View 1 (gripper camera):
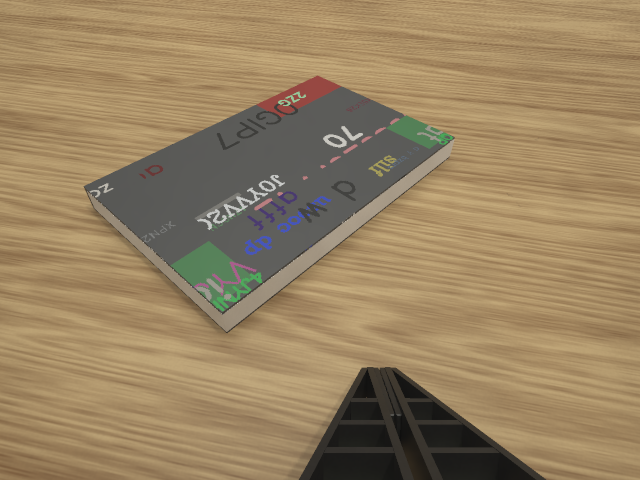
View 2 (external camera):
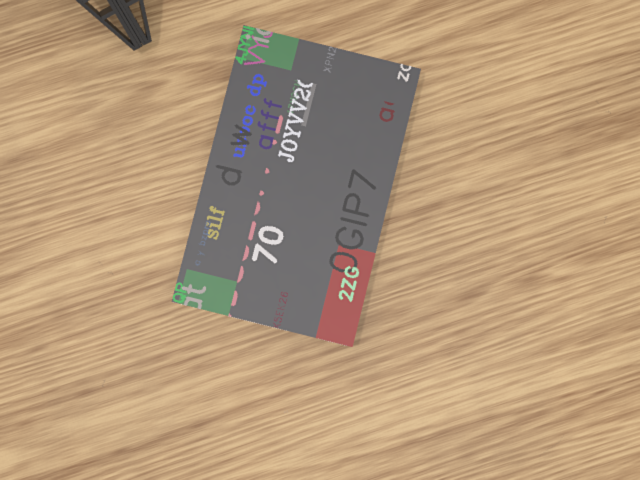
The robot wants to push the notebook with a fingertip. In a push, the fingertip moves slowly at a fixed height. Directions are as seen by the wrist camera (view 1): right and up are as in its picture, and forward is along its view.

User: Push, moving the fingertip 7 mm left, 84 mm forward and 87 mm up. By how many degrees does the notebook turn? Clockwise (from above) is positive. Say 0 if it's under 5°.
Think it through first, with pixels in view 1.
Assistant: The push goes from (378, 380) to (340, 143).
In view 1, it goes mostly up.
The center of mass is at (284, 170).
The push's line passes right of the center of mass.
Pushing up, right of the center of mass, turns it counterclockwise.
Answer: -28
